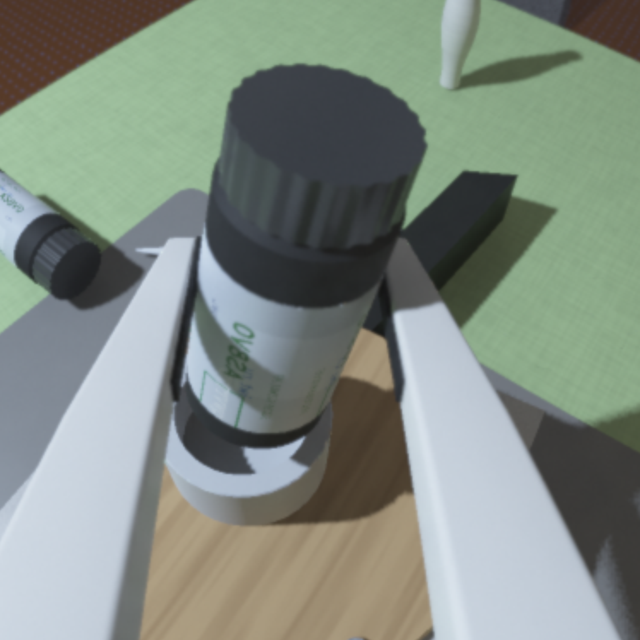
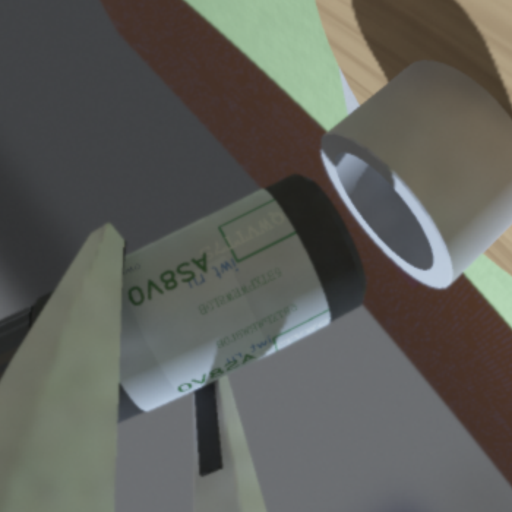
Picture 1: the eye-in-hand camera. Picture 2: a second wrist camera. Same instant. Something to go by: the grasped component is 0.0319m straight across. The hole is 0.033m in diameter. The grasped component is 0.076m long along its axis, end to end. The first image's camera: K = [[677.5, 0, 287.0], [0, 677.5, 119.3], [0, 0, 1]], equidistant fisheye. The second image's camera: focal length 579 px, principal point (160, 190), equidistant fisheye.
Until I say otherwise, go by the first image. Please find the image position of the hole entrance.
(241, 412)
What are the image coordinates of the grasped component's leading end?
(255, 390)
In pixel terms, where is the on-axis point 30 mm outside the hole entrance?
(233, 353)
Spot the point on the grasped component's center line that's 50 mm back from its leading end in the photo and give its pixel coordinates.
(296, 241)
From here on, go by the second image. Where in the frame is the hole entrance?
(382, 212)
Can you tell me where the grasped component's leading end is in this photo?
(333, 236)
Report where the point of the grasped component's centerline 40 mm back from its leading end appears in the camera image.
(165, 320)
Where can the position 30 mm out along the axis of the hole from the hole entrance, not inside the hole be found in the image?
(278, 298)
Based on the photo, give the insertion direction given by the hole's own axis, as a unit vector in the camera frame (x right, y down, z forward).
[0.79, -0.61, 0.02]
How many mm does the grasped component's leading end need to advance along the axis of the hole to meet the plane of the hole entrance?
12.7 mm
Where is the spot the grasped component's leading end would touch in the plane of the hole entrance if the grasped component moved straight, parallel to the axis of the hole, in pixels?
(376, 200)
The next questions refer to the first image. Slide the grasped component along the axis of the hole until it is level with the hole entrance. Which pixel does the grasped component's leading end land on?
(257, 413)
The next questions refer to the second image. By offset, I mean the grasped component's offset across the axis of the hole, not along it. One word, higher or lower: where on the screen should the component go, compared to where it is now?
lower
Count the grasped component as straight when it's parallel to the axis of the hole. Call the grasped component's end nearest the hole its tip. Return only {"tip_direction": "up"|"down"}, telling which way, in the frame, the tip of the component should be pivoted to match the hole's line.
{"tip_direction": "up"}
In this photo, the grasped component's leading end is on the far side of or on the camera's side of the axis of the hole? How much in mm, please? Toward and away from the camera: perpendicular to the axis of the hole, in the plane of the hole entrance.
Camera's side, 2.4 mm
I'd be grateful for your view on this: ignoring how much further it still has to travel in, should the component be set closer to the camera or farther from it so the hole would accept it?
farther
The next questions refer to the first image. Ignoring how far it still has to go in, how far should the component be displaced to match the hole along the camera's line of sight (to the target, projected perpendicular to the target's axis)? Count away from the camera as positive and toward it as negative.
+0.7 mm
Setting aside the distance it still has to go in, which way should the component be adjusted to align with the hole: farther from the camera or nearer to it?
Farther
